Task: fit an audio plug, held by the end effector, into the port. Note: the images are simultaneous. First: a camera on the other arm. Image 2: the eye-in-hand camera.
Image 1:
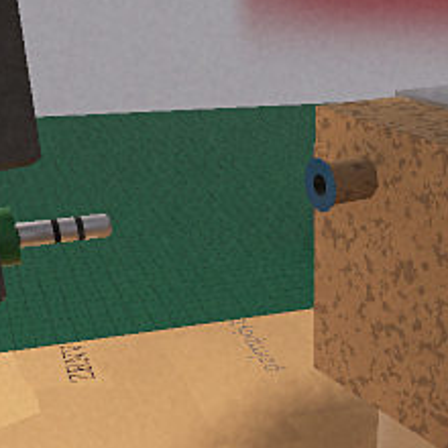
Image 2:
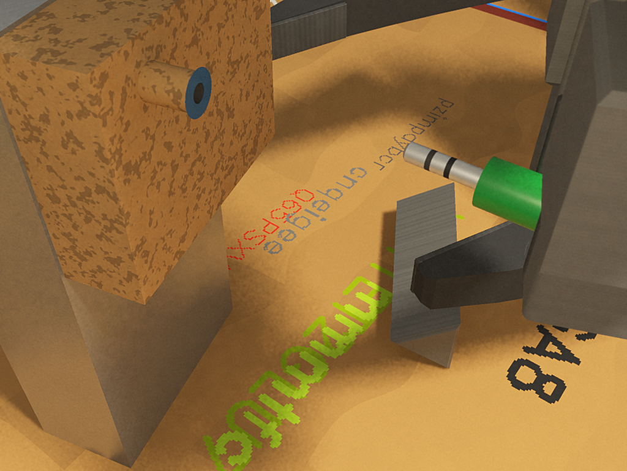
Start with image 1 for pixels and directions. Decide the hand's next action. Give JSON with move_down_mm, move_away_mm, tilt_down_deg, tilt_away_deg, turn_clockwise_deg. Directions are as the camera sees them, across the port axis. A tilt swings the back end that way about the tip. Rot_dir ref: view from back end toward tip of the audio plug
{"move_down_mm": -0.2, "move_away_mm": -1.1, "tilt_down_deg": 4, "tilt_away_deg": -11, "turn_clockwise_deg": 0}
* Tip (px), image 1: [109, 224]
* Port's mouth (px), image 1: [319, 185]
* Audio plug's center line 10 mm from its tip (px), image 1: [42, 232]
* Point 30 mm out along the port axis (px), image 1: [169, 212]
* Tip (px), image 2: [406, 150]
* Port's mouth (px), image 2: [198, 93]
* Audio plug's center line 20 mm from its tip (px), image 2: [520, 195]
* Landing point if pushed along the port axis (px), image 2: [196, 98]
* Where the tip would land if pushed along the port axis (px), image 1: [316, 187]

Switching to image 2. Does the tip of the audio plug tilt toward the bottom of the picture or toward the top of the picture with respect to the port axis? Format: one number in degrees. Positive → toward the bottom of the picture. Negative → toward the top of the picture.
-7
